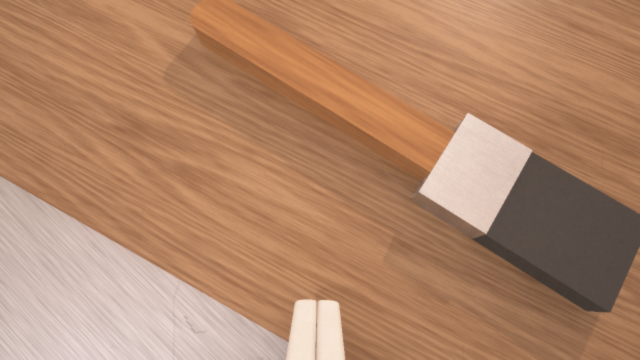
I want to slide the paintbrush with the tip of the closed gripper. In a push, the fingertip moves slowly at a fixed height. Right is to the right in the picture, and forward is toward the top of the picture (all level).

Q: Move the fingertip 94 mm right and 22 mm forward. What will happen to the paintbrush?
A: It slides, and turns counterclockwise by about 10° (seen from above).

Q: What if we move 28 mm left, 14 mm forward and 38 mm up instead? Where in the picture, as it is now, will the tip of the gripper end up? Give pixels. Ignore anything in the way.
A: (203, 263)
